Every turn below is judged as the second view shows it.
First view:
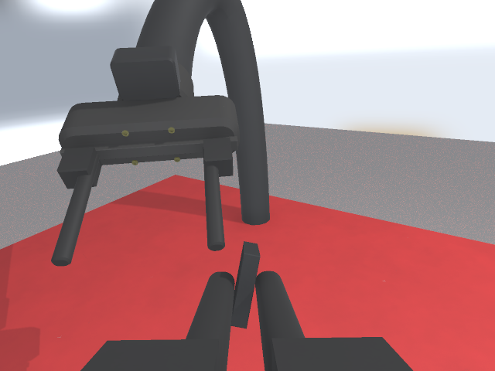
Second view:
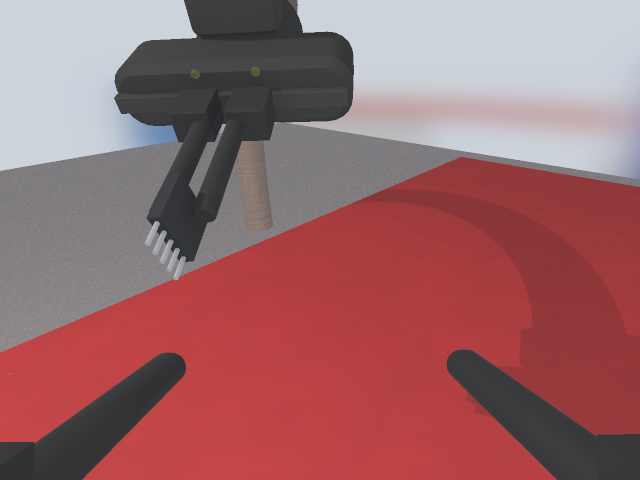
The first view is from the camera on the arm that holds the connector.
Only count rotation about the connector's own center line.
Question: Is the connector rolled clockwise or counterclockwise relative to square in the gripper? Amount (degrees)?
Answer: Counterclockwise, 11°
